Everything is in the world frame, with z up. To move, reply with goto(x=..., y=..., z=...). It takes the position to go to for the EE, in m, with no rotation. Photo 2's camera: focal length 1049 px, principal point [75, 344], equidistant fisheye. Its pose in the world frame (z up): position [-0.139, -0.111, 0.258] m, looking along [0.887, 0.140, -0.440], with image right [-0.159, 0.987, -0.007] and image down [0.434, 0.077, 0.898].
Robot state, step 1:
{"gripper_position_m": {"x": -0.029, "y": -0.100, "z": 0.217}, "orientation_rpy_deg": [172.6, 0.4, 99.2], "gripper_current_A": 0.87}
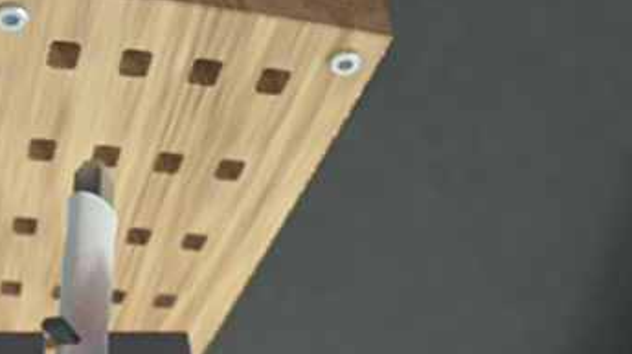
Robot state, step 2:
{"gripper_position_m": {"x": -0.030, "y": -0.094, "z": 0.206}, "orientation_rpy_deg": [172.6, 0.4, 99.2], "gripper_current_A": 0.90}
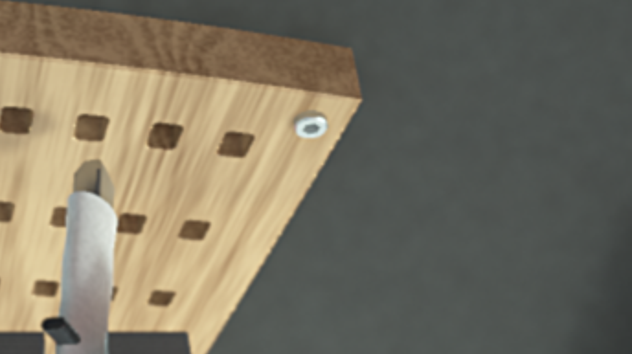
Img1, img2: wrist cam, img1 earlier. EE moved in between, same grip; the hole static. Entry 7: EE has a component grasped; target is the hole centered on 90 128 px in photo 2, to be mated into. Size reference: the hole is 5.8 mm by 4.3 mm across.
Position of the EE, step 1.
{"x": -0.029, "y": -0.100, "z": 0.217}

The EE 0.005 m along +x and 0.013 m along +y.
goto(x=-0.025, y=-0.081, z=0.206)

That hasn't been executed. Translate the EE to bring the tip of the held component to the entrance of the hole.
goto(x=-0.027, y=-0.094, z=0.197)

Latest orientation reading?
[172.6, 0.4, 99.2]
